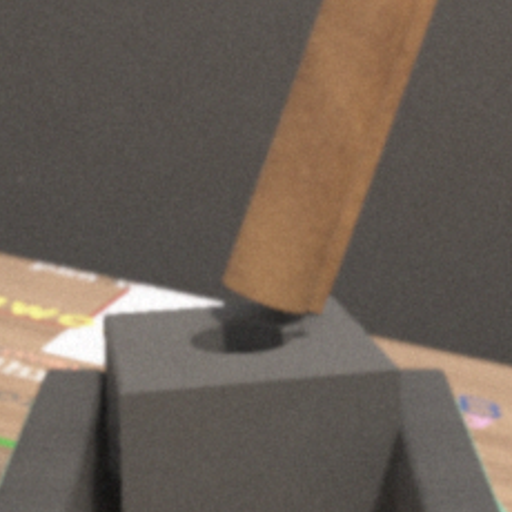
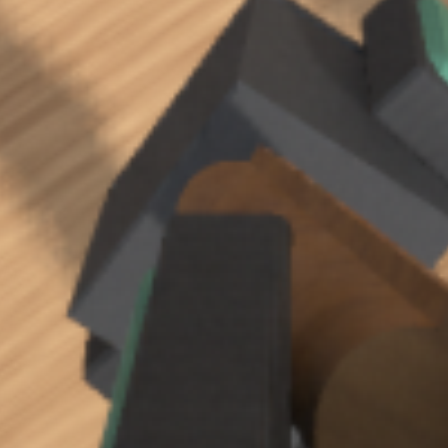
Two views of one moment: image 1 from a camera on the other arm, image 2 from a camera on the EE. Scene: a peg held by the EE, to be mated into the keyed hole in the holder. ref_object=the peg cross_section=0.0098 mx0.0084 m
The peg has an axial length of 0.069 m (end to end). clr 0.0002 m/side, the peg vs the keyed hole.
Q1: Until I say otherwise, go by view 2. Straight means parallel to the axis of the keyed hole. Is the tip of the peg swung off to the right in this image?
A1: No.
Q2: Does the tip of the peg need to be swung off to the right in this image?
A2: Yes.
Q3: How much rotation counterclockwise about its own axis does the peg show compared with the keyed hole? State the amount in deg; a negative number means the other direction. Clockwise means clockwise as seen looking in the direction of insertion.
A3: 3
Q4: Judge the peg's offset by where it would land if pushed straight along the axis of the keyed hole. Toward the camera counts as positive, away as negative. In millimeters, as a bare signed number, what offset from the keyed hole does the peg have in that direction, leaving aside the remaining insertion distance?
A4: 5.1
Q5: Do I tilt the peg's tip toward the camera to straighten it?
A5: Yes.
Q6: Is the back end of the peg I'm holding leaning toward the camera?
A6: Yes.
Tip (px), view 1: x=265, y=294
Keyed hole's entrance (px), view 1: x=239, y=336
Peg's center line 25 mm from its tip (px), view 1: x=356, y=43
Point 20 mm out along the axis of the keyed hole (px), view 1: x=235, y=113
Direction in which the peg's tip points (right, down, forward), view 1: [-0.34, 0.94, 0.05]
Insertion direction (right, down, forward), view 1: [0.02, 0.99, 0.14]
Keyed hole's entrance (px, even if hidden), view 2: x=263, y=274
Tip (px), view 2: x=233, y=218
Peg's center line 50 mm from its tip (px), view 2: x=341, y=344
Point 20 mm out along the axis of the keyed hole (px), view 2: x=241, y=415
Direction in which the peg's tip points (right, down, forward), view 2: [-0.20, 0.09, 0.97]
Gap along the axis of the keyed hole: 2.2 mm
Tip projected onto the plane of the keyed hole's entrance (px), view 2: x=235, y=205
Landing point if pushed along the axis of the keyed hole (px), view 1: x=265, y=317
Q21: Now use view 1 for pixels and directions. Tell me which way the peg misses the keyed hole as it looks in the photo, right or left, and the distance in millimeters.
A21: Right, 2.4 millimeters
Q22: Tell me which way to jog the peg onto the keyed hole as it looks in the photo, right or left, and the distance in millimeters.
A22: Left, 2.4 millimeters
